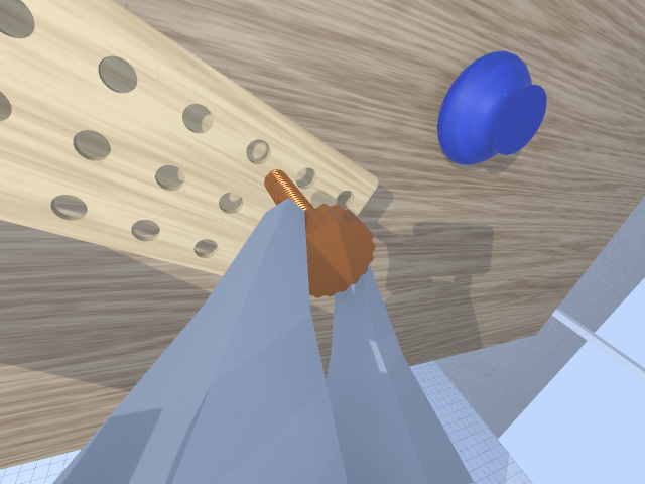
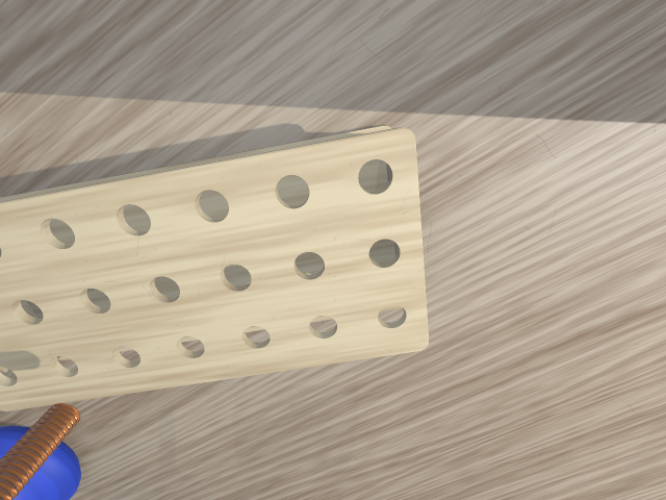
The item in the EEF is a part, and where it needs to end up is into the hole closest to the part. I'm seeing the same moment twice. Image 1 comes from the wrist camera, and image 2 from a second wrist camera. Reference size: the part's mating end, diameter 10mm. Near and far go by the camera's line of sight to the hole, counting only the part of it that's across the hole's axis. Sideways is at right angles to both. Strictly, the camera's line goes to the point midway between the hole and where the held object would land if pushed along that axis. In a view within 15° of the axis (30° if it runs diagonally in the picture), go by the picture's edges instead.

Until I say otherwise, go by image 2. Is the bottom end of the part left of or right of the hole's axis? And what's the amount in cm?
left, 0.3 cm
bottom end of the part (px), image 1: [276, 181]
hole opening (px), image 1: [258, 152]
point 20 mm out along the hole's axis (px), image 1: [269, 166]
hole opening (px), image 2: [126, 357]
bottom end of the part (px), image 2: [66, 413]
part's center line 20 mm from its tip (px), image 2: [9, 476]
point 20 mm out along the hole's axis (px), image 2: [93, 396]
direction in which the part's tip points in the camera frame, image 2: [-0.01, -0.39, 0.92]
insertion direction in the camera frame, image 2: [-0.01, -0.39, 0.92]
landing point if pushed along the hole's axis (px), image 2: [119, 353]
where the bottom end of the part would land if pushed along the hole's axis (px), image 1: [260, 159]
